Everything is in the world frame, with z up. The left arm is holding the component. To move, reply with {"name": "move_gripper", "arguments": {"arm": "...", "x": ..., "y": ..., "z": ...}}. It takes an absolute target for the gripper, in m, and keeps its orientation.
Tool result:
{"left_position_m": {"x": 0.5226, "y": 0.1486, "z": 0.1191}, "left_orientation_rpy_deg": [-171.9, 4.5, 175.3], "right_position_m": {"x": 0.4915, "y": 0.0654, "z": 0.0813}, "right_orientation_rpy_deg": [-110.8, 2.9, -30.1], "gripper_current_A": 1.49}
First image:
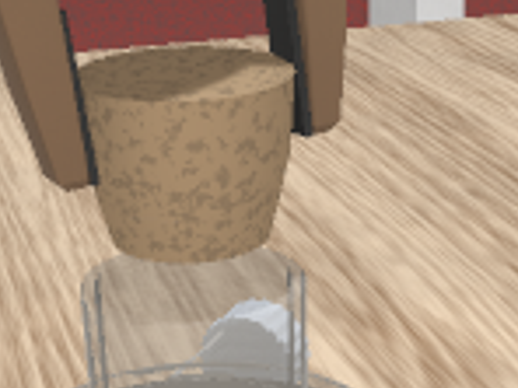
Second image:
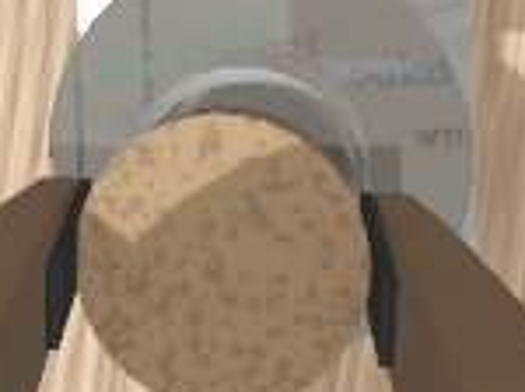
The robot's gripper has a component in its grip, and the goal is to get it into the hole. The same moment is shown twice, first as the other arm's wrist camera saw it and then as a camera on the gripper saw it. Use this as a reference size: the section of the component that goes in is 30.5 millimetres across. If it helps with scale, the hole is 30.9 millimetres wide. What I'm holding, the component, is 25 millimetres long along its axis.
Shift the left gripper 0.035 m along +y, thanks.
{"name": "move_gripper", "arguments": {"arm": "left", "x": 0.5226, "y": 0.1836, "z": 0.1191}}
